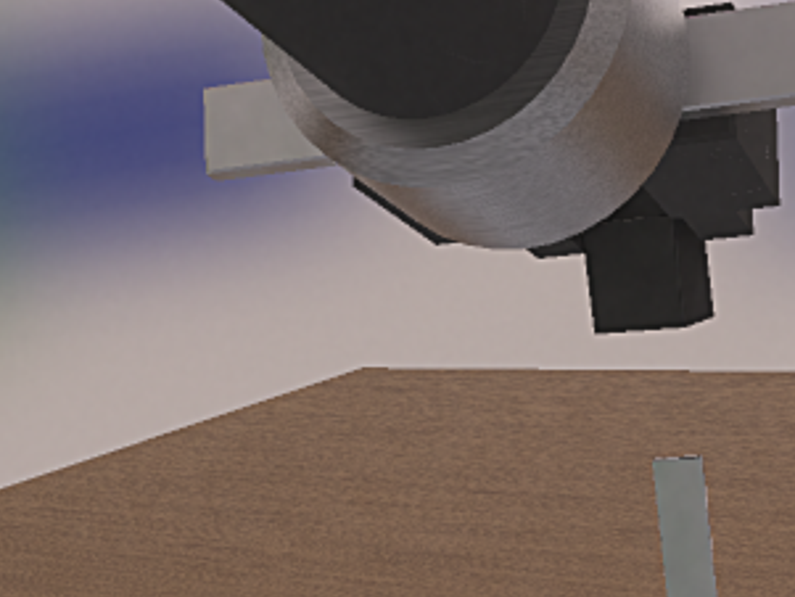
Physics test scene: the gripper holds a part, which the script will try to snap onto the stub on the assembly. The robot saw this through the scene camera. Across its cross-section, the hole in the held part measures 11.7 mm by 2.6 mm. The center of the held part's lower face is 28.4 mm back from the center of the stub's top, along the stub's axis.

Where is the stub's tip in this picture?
[677, 457]
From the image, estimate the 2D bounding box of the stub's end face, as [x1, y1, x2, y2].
[653, 454, 701, 459]
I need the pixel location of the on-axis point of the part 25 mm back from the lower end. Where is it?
[640, 208]
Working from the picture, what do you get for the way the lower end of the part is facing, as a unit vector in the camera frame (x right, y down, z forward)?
[0.16, 0.95, 0.26]
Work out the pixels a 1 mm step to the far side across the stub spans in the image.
1.1
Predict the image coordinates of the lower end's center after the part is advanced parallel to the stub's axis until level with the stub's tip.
[667, 454]
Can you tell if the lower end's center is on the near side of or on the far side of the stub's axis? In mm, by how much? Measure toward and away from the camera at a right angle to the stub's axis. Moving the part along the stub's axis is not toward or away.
Can't tell exactly from this view: somewhere between 3.0 mm to the near side and 8.0 mm to the far side. A closer look or another angle would help.
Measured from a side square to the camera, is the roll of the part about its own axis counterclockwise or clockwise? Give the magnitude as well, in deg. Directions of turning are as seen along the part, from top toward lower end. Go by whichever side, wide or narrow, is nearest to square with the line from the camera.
Clockwise, 29.5°
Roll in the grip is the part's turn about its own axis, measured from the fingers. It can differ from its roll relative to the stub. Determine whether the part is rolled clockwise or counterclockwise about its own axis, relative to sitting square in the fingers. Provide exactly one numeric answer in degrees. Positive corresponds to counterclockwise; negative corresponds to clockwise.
-17.8
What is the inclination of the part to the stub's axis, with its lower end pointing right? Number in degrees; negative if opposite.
0.7
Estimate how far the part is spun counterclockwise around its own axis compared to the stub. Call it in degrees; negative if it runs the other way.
-17.8
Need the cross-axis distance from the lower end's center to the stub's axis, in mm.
4.3 mm
